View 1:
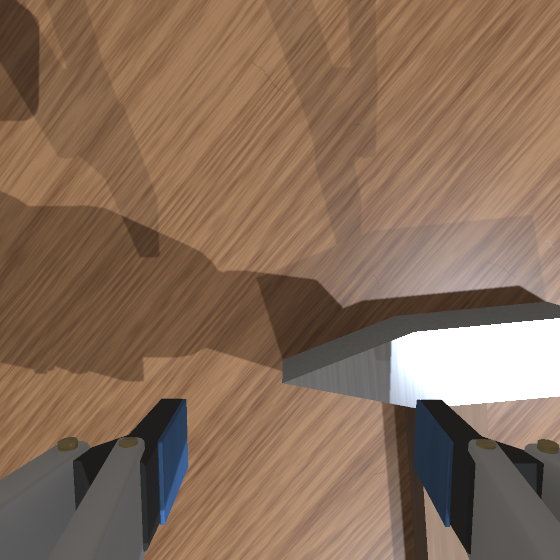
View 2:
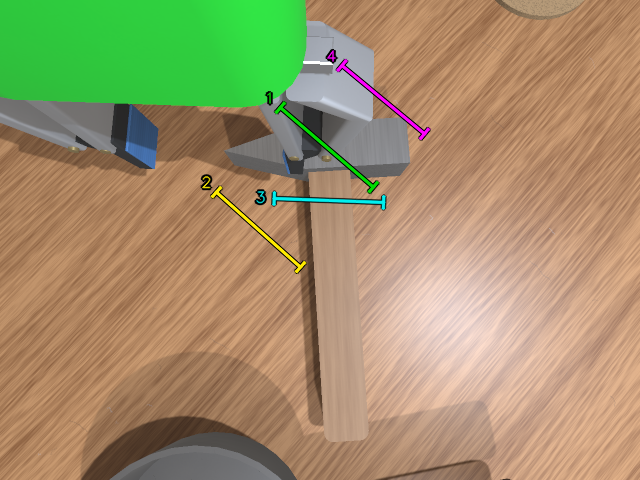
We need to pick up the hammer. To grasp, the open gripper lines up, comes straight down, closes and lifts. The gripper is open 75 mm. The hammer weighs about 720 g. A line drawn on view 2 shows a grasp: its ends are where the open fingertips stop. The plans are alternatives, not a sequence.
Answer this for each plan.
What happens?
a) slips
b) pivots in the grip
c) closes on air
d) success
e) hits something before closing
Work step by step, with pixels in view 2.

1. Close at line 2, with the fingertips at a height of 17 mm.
Open fingertips: (216, 192) and (300, 267)
Way in: a finger hits the hammer at (313, 254).
Answer: e

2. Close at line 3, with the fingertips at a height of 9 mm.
Open fingertips: (274, 198) and (383, 202)
Way in: clear.
The fingers overlap it by 14 mm from their tips.
Width at the pads: 29 mm
Once gripped, the pads press on it head-on.
Weight: about 720 g
Center of mass: (333, 164), 23 mm horizontally from the middle of where it's gripped
The pads can hold that.
Answer: d
